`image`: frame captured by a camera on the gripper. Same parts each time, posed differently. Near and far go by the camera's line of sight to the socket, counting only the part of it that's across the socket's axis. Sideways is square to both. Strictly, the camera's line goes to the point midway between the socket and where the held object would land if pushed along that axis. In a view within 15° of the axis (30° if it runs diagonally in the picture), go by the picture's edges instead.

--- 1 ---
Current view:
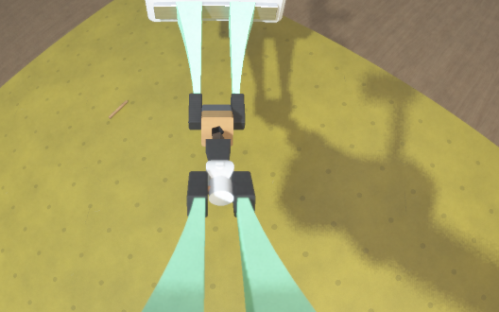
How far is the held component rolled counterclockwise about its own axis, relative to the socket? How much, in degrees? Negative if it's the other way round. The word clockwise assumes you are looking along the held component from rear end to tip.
0

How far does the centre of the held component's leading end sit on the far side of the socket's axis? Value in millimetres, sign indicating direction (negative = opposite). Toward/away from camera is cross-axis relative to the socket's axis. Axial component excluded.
0.0

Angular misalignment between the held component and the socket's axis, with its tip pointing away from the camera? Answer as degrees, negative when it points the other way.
0
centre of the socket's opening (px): (217, 132)
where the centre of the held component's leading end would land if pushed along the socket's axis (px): (217, 132)
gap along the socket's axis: 10.3 mm

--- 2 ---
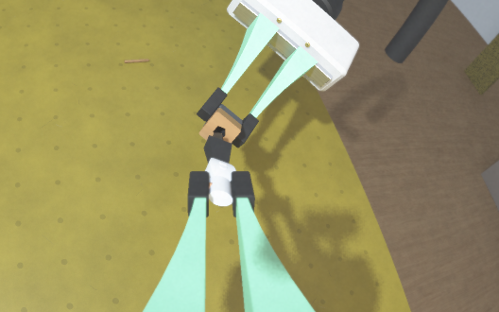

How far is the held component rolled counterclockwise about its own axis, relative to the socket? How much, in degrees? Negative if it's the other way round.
16

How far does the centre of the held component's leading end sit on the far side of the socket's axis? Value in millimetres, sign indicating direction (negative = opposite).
-0.1

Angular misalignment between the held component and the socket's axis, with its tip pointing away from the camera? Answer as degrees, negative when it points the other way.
-3
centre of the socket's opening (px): (219, 132)
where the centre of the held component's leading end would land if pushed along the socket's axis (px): (219, 132)

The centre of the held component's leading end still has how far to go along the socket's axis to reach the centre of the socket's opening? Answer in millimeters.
Hard to tell from this far: roughly 0 to 18 mm. A closer look would settle it.

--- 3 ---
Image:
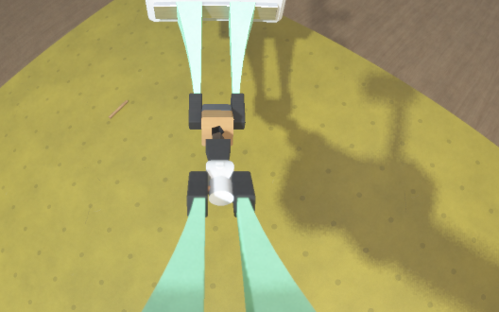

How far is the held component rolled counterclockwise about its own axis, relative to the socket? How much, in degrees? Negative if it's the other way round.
0

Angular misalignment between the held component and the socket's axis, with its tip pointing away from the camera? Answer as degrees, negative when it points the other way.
0
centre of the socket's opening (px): (217, 131)
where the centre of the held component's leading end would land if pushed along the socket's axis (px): (217, 131)
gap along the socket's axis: 10.8 mm

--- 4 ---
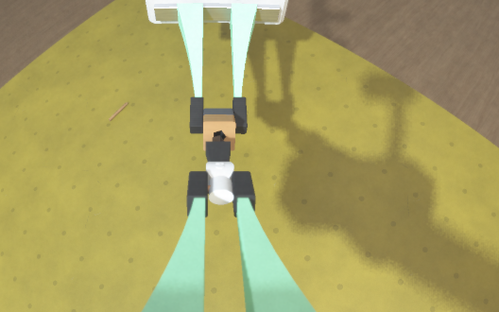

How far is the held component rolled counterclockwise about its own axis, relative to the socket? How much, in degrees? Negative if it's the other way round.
0

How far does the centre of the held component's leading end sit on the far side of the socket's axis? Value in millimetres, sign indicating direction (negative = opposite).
0.7

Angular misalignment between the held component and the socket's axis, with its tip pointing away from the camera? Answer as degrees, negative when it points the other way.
2
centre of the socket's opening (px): (219, 136)
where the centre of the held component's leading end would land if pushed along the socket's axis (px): (217, 137)
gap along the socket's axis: 5.8 mm

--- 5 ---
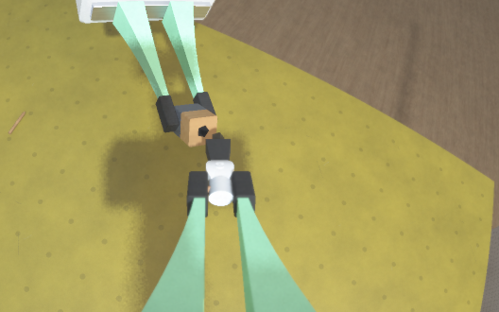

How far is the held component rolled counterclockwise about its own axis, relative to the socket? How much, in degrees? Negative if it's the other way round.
3

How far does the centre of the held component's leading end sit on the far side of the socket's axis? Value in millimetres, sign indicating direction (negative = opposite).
-2.2

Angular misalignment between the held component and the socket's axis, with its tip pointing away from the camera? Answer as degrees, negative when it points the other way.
23
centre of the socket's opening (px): (203, 131)
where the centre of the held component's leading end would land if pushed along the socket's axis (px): (203, 126)
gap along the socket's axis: 20.6 mm

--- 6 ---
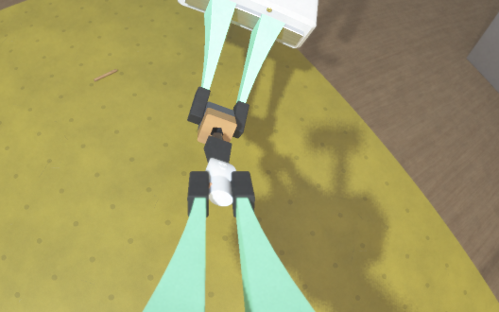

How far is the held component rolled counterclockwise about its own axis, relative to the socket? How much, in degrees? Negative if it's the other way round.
0

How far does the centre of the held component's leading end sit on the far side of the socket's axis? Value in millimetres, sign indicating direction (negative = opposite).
-0.3

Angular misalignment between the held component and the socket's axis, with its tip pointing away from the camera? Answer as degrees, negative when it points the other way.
0
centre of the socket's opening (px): (216, 132)
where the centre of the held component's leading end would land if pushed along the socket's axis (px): (217, 132)
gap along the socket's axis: 9.9 mm

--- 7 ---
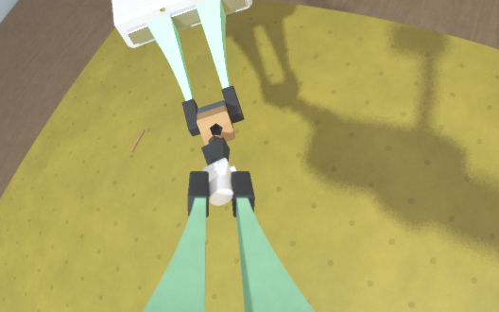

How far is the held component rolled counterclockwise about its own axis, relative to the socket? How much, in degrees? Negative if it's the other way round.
8

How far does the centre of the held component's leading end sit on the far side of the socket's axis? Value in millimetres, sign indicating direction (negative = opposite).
4.0

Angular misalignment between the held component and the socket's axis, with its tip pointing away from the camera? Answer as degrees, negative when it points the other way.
0
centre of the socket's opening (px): (216, 129)
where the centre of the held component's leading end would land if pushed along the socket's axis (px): (214, 135)
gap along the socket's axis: 10.8 mm

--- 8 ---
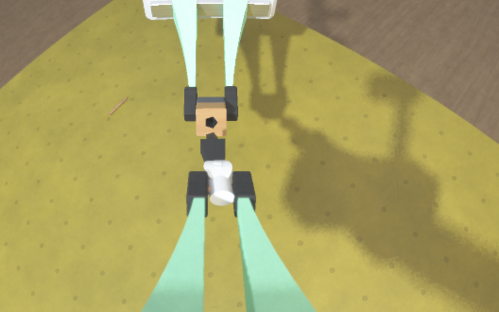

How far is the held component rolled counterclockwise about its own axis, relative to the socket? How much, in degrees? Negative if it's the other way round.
-1

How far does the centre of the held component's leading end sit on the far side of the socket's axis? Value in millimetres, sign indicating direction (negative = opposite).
1.4

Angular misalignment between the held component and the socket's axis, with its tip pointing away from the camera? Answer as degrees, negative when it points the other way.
0
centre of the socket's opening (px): (211, 122)
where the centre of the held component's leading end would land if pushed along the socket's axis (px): (211, 124)
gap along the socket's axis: 25.7 mm
